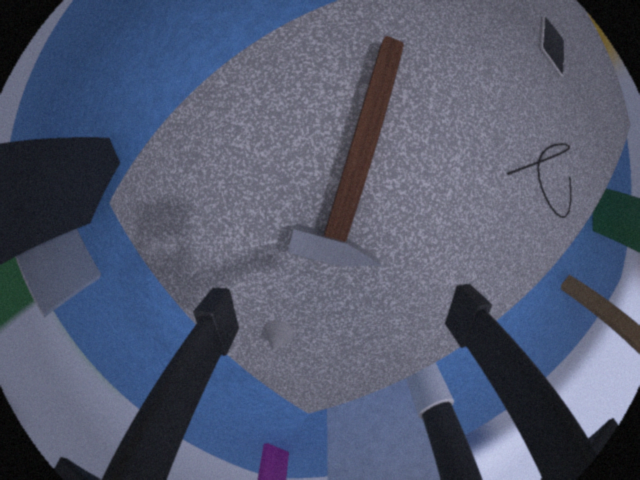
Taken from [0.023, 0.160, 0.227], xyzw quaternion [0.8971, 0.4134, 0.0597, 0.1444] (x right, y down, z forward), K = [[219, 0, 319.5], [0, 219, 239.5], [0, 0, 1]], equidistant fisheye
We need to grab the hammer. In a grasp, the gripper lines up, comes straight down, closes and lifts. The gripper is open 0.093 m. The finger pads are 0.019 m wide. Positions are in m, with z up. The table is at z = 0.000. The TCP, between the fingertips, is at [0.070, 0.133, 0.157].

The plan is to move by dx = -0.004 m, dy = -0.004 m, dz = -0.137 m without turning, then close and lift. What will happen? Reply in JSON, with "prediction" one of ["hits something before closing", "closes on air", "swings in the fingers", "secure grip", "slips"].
{"prediction": "slips"}

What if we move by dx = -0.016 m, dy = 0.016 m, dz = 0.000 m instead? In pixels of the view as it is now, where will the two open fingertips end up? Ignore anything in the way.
[230, 260] and [466, 258]

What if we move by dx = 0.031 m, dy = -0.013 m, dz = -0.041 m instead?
[281, 313] and [422, 309]

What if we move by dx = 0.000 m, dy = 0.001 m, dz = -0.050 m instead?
[265, 260] and [413, 260]

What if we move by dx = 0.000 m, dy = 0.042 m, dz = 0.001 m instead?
[309, 250] and [513, 247]

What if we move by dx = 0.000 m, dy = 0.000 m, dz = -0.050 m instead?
[263, 262] and [411, 261]

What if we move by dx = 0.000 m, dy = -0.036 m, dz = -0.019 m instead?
[212, 319] and [378, 325]

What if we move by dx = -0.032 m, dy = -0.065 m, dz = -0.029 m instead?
[163, 295] and [297, 307]

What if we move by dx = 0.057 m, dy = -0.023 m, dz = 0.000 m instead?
[292, 391] and [446, 377]
